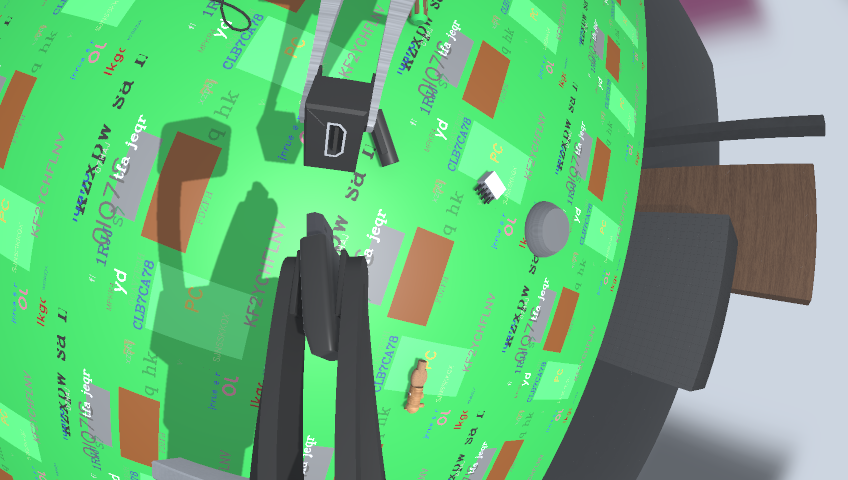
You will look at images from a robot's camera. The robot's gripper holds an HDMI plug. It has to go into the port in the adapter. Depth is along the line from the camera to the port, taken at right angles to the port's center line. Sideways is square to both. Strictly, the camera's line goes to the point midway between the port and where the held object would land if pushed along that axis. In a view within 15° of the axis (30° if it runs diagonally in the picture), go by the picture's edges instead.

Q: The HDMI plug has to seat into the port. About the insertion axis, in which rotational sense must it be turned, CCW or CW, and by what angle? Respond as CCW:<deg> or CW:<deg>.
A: CW:21
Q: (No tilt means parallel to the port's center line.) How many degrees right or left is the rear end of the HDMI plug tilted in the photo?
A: 9° right.
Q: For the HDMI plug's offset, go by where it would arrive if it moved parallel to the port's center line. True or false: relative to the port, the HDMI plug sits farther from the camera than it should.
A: True
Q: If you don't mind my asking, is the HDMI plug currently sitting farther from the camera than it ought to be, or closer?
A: farther
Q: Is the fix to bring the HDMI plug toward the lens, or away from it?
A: Toward the lens, 5.4 mm.
